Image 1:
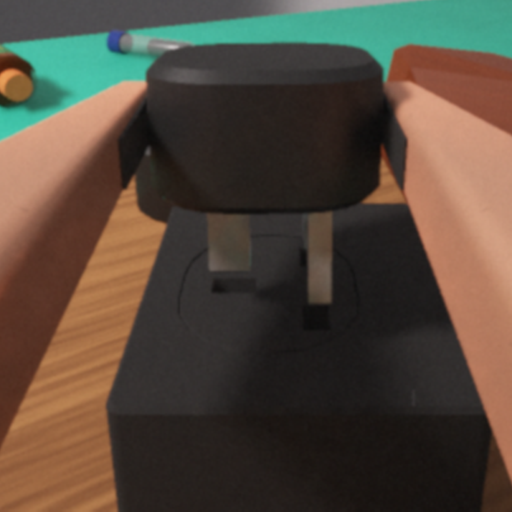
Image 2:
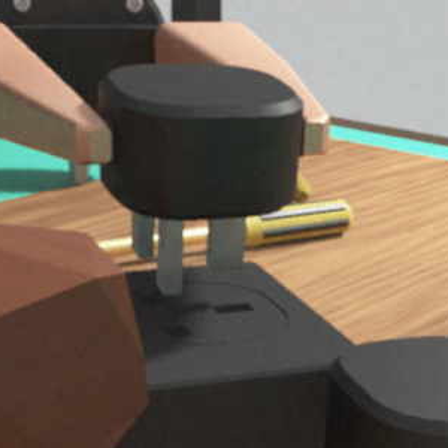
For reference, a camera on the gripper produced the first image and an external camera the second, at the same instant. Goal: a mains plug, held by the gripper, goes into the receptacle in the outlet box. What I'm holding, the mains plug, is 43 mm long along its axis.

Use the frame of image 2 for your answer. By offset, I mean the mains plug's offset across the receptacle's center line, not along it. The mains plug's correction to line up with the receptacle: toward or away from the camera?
Toward
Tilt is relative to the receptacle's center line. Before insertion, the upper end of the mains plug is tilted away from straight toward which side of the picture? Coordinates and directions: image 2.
Right
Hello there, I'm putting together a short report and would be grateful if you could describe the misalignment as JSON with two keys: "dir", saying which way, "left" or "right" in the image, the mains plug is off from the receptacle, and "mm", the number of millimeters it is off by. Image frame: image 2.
{"dir": "left", "mm": 2}
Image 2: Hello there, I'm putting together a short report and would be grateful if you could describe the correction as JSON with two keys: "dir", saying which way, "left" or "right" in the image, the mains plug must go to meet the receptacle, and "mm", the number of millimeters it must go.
{"dir": "right", "mm": 2}
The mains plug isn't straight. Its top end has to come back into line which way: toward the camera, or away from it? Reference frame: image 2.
away
